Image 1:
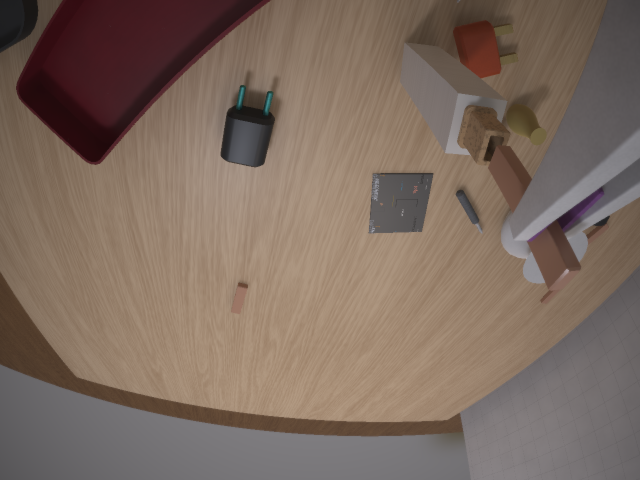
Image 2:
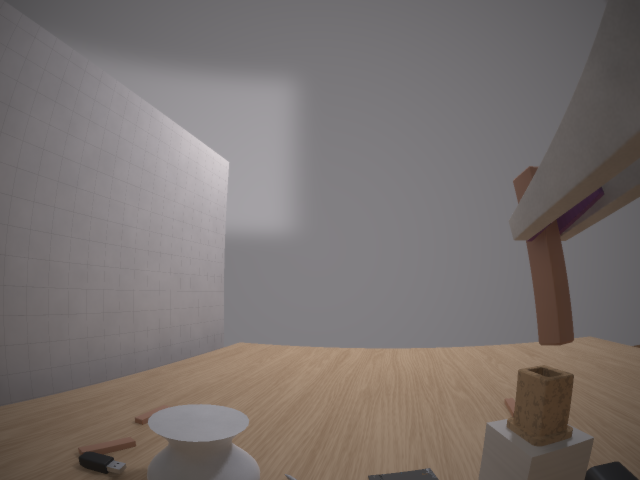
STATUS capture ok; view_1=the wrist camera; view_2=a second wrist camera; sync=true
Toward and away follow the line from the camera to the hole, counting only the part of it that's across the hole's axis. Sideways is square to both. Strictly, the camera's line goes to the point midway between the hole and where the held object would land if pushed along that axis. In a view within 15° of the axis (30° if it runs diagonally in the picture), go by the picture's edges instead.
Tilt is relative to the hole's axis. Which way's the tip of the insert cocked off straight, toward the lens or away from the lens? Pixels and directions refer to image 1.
Toward

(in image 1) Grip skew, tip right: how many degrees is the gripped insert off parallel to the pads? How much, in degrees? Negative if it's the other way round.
-3

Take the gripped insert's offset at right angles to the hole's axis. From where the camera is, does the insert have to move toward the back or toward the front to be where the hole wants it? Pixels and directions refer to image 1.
back

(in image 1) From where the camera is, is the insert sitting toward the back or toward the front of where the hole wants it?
front
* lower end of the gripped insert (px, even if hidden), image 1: [498, 156]
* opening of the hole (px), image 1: [493, 149]
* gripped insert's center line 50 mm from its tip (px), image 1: [559, 266]
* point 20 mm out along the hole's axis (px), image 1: [515, 177]
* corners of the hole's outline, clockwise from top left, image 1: [490, 135], [504, 137], [496, 162], [483, 160]
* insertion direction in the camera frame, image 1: [0.00, -0.71, 0.70]
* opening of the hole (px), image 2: [545, 371]
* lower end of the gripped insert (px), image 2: [556, 343]
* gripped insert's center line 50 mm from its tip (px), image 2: [530, 186]
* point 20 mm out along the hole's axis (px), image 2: [548, 306]
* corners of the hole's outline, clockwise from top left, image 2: [527, 369], [542, 366], [564, 373], [548, 377]
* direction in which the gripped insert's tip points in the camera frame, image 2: [0.05, 0.97, -0.24]
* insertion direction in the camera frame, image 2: [0.00, 0.99, -0.12]
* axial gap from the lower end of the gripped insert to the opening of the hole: 8.6 mm
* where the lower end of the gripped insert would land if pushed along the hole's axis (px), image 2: [554, 371]
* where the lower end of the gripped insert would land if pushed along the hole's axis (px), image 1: [489, 145]

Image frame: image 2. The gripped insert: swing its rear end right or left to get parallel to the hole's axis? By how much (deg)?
right, 7°

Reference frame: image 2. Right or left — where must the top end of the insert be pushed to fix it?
It must be pushed to the right.
